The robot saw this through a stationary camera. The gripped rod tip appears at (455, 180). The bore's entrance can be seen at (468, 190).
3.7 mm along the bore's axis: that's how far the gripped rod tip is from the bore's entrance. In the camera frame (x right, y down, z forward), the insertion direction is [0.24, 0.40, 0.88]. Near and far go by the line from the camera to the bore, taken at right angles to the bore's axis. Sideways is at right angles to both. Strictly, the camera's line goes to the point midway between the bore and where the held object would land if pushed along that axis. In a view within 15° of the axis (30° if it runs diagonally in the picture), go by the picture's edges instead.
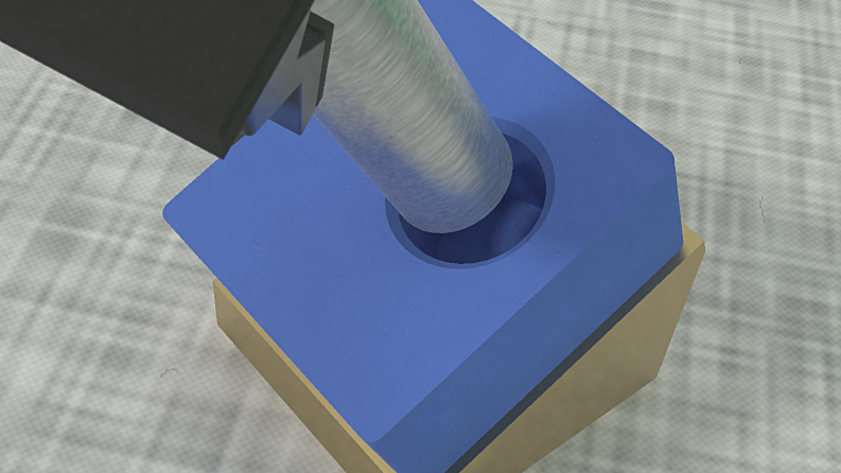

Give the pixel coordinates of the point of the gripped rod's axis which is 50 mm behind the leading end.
(335, 20)

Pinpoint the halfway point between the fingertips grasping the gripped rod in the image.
(320, 6)

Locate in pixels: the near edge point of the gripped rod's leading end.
(473, 220)

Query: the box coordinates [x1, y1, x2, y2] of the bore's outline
[395, 124, 544, 258]

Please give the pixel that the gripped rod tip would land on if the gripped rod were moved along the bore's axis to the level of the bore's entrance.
(460, 190)

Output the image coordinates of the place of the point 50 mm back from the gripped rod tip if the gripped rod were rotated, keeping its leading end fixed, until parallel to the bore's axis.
(378, 11)

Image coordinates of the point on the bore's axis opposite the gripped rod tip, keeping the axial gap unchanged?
(464, 180)

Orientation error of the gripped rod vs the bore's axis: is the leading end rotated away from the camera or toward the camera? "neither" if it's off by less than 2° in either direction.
Toward

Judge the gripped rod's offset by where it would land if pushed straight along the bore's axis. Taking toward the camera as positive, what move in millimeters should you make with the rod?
0.8 mm

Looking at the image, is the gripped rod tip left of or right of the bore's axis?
Left

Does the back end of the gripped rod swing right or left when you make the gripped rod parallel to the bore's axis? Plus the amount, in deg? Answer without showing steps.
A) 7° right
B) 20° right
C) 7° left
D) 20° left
A

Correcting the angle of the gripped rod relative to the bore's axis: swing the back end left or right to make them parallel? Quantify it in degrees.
Right, 7°
